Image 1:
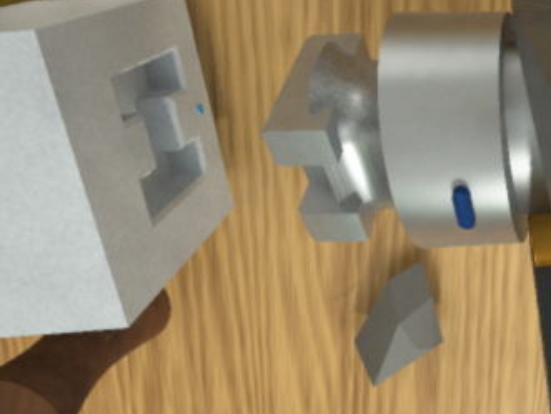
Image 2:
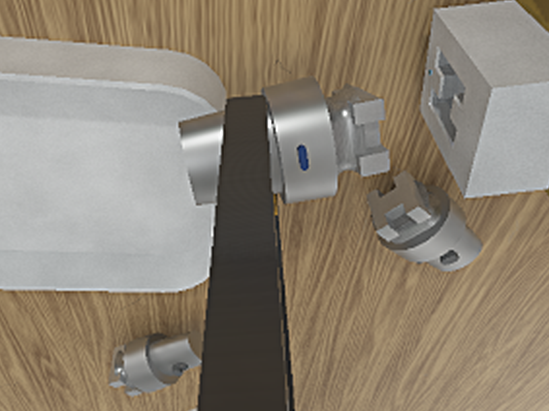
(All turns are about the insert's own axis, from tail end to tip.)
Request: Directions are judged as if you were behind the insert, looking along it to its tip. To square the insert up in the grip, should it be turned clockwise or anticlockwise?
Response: clockwise
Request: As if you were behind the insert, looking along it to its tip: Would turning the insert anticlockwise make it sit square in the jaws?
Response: no
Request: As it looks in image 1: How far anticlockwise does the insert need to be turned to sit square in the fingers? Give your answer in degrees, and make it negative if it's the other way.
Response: -24
